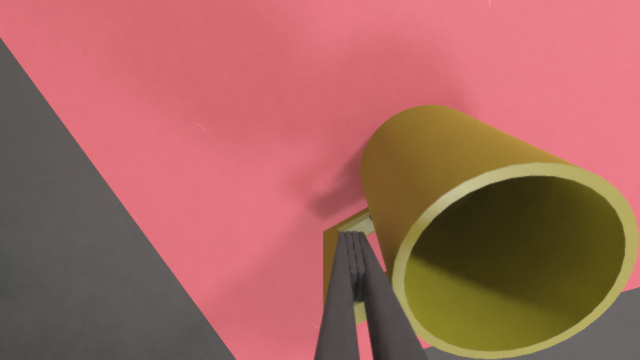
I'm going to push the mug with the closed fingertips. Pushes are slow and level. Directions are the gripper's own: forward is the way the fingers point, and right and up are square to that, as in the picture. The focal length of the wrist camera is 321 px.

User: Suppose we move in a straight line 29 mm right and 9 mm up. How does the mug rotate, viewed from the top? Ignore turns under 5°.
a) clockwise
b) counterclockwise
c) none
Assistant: a

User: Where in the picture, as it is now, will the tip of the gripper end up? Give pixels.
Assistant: (434, 222)

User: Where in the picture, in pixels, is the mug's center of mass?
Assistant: (435, 206)

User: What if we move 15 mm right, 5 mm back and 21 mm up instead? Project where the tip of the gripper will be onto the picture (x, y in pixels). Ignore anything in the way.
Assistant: (400, 196)

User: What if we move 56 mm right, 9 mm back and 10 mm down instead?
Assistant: (515, 284)
